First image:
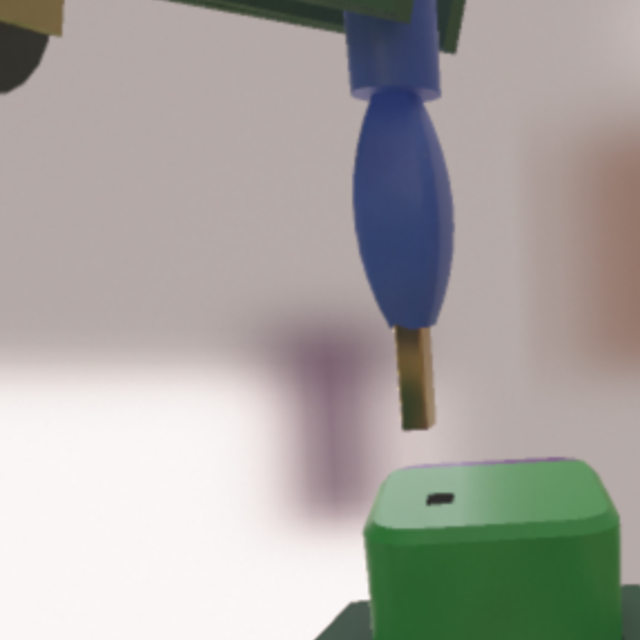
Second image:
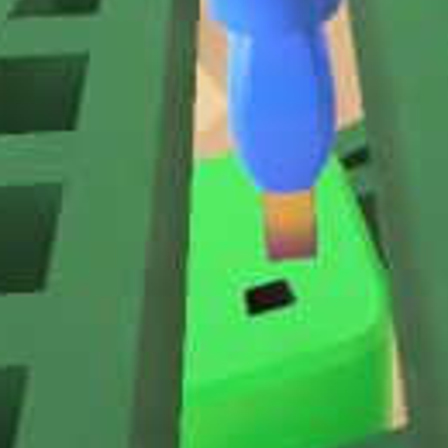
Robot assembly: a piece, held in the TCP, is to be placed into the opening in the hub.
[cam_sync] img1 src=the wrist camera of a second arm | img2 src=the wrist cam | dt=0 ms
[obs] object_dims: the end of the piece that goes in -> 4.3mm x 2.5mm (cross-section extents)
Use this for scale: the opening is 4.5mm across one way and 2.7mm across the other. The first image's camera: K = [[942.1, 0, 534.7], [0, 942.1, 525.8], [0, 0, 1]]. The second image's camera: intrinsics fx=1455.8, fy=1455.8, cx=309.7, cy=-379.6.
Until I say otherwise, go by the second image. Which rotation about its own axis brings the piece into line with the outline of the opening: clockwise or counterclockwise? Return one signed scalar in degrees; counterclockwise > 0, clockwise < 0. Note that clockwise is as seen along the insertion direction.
12.1

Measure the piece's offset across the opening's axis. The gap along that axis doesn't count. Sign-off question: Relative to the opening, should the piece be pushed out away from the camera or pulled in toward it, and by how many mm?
Out away from the camera, 0.9 mm

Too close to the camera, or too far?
Too close.

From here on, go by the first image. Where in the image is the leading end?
(419, 427)

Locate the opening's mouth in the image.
(440, 498)

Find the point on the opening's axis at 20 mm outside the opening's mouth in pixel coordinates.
(425, 288)

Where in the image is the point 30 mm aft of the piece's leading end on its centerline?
(395, 76)

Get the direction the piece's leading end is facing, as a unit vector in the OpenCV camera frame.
[0.04, 0.96, 0.28]

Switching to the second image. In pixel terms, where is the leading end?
(291, 247)

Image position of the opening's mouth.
(269, 296)

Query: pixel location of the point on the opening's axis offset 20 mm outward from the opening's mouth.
(260, 140)

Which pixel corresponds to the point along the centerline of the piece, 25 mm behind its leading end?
(277, 33)

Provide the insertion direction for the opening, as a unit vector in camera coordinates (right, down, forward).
[0.02, 0.86, 0.51]

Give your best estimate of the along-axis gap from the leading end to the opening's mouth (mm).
7.6 mm

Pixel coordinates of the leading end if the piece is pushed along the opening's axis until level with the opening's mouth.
(294, 304)

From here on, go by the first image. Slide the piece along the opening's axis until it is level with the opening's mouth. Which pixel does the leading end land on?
(425, 504)
